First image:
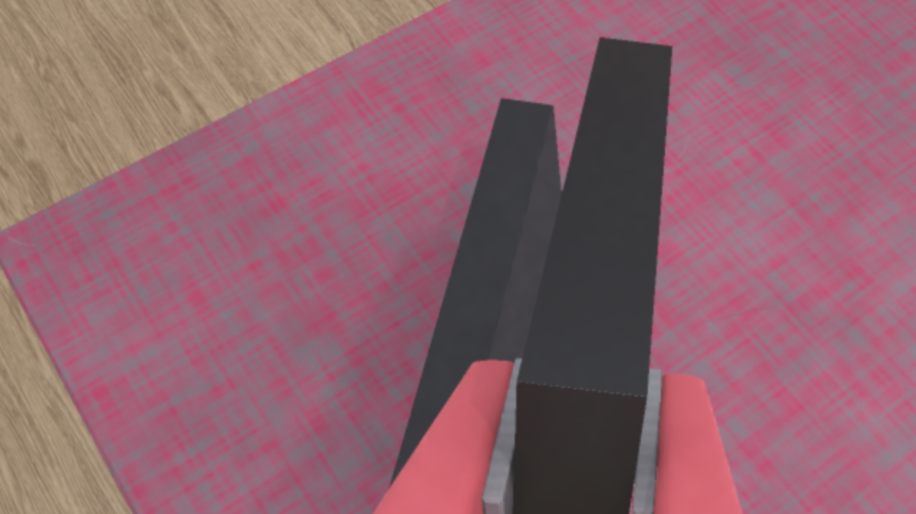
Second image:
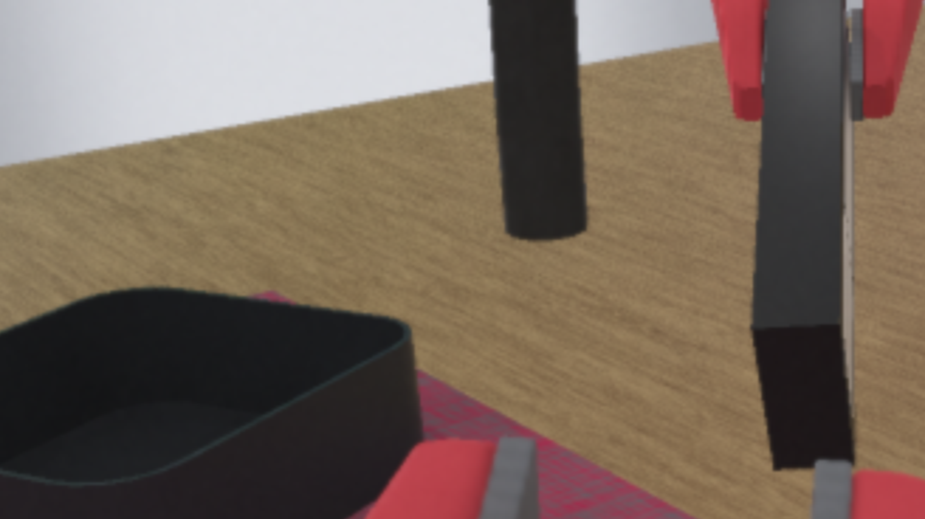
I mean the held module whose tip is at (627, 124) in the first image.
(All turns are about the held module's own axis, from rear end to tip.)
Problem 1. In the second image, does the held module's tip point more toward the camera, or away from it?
toward
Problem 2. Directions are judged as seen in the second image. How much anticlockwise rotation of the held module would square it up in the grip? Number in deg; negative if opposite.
-3
